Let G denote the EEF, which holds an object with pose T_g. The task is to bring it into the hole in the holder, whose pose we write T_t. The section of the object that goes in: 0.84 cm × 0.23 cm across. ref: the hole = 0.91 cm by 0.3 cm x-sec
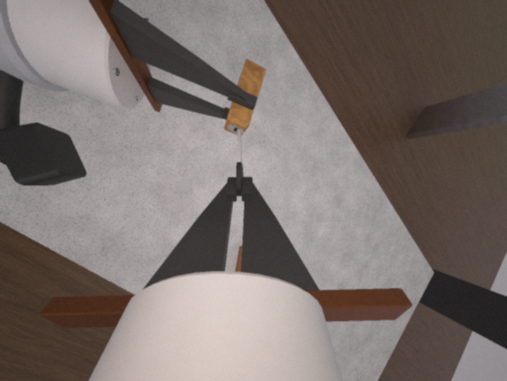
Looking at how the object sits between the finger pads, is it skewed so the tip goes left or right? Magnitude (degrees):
0°
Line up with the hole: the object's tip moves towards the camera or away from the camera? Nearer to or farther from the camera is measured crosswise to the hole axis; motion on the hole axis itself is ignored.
away
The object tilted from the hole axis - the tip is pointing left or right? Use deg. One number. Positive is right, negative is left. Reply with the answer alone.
-17
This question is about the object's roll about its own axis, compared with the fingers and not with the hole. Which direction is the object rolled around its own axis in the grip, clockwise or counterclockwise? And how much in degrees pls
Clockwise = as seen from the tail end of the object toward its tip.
Can't tell exactly from this view: probably between 15° clockwise and 28° counterclockwise. I'd look again from closer, or from another side.
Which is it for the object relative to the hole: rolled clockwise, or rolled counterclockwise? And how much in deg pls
Hard to tell from this view: somewhere between 10° counterclockwise and 53° counterclockwise. A closer look or another angle would help.
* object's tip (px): (239, 127)
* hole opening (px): (235, 129)
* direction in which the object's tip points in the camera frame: [-0.02, -1.00, 0.05]
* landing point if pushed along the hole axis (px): (240, 124)
